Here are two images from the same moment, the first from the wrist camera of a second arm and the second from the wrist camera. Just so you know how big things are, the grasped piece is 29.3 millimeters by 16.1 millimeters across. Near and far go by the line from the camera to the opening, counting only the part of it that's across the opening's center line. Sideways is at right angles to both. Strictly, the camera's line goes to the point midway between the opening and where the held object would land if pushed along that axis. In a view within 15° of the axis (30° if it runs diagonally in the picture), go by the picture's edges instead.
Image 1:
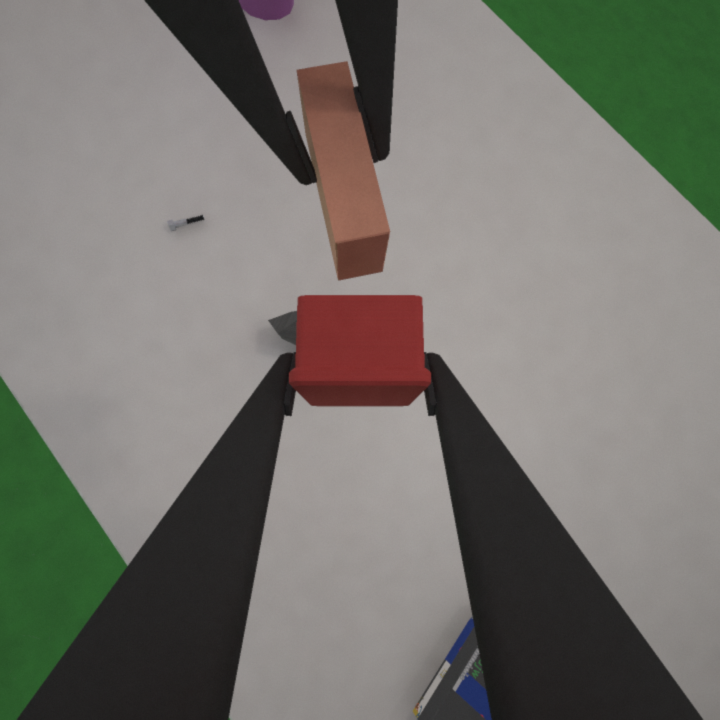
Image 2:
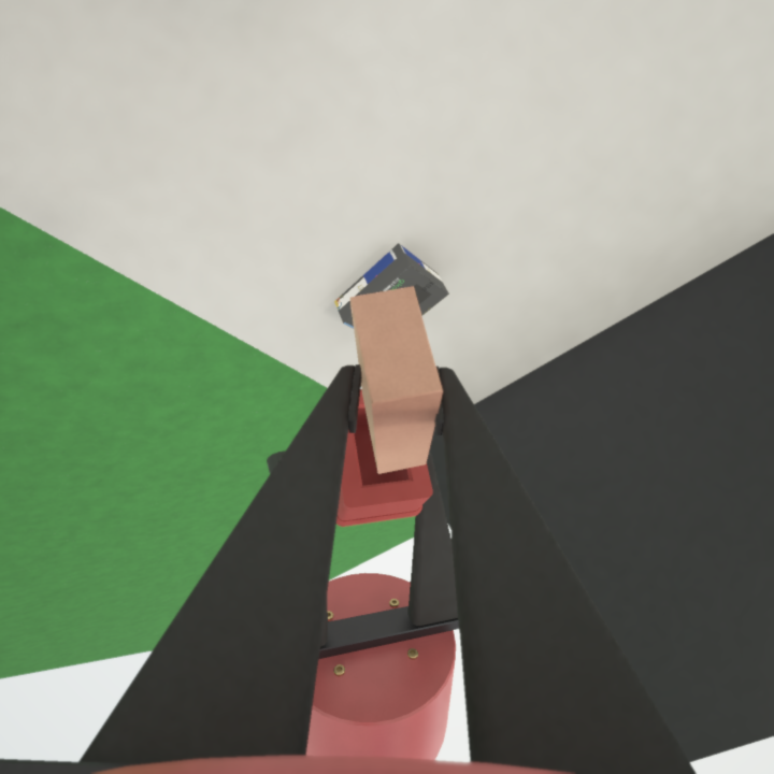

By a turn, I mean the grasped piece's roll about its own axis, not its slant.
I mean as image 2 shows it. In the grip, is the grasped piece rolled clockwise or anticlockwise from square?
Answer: anticlockwise
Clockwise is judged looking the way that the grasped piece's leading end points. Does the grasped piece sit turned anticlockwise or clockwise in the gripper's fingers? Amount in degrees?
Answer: anticlockwise, 13.2°
